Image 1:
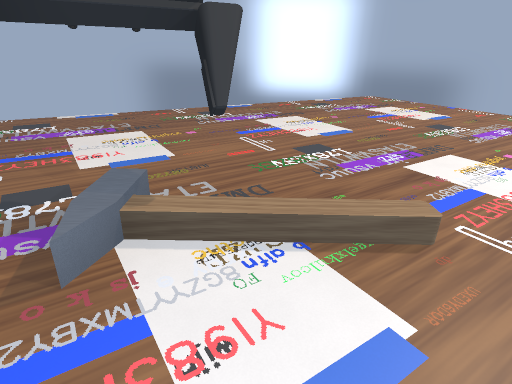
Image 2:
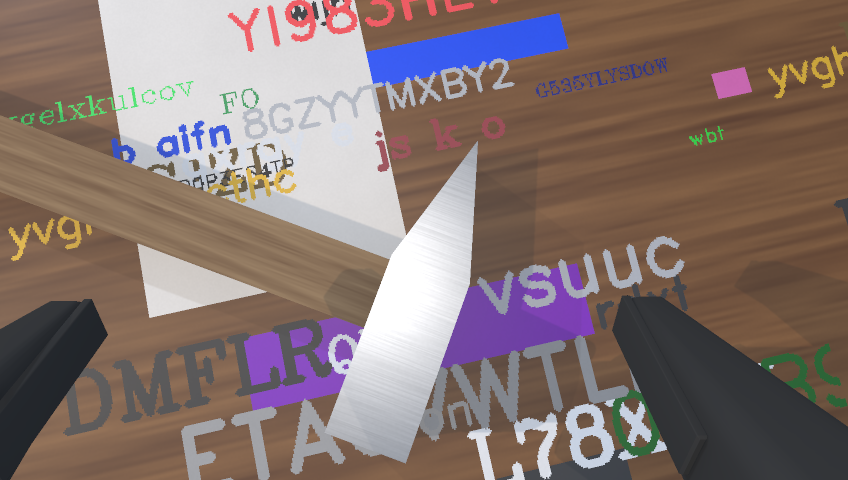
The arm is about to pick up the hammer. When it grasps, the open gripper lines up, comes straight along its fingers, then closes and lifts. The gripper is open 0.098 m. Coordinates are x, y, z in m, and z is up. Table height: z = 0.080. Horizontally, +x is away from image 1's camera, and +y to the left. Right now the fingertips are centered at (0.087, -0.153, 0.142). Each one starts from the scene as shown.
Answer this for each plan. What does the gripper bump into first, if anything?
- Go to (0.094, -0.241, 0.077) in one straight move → The hammer
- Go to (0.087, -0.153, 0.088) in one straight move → Nothing
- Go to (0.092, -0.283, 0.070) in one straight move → The hammer
